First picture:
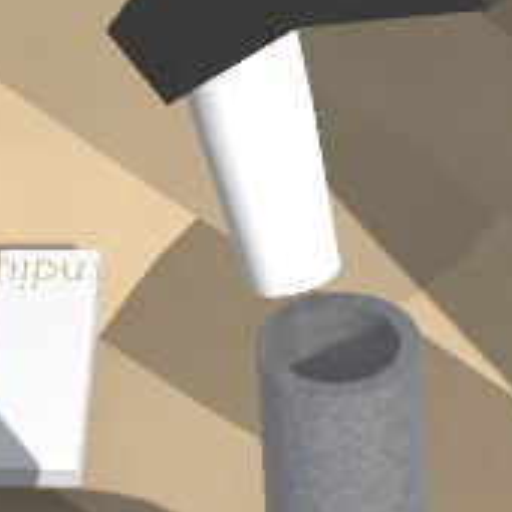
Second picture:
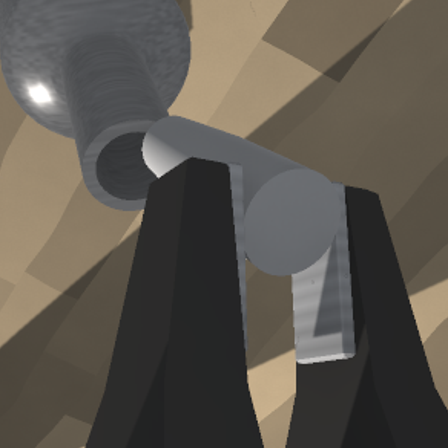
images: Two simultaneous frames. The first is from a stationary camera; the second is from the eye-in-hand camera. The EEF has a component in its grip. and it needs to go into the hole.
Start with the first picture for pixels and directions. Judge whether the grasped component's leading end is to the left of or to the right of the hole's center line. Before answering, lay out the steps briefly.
Tip at (293, 274), hole at (338, 343)
Gap along the axis ≈ 5.3 mm
Pushed straight in, it lands at (295, 307)
Its miss has a component of 41.2 px to the left
Scale that way ≈ 7.87 px/mm
Offset = 41.2 / 7.87 = 5.2 mm
So: Left
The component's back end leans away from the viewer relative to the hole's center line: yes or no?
Yes
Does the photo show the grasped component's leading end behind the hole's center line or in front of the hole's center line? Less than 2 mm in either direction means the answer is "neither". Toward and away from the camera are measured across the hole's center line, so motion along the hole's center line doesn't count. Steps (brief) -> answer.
The first picture: tip at (293, 274), hole at (338, 343)
The second picture: tip at (171, 146), hole at (135, 167)
Let g be the gap along the axis, d the offset away from the first picture's camera, and s the offset to the right in the first picture
s ≈ -5.2 mm
In the first picture it looks 9.0 mm out along the axis: 0.78 g + 0.63 d = 9.0
In the second picture it looks 7.8 mm across the axis (right is positive): 1.0 d - 0.01 s = 7.8
Solving: g = 5.3 mm, d = 7.7 mm
So: Behind
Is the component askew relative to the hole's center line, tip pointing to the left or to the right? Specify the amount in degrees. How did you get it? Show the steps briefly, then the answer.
Tip at (293, 274)
20 mm back along its center line: (257, 130)
If it were straight, that would be at (286, 146)
The difference has a component of 28.8 px to the left
At about 8.06 px/mm, that's 28.8 / 8.06 = 3.6 mm
Its back end leans asin(3.6 / 20) = 10° that way, so its tip points to the right
So: Right, 10 degrees
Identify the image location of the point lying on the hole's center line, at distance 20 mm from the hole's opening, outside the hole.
(332, 216)
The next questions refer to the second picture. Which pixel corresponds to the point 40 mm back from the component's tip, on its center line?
(275, 212)
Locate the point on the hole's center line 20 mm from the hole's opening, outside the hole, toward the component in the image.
(153, 223)
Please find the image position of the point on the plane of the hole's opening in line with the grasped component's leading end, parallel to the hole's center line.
(166, 133)
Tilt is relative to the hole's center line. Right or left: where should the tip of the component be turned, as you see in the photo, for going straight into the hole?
right
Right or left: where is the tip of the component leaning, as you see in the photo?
left
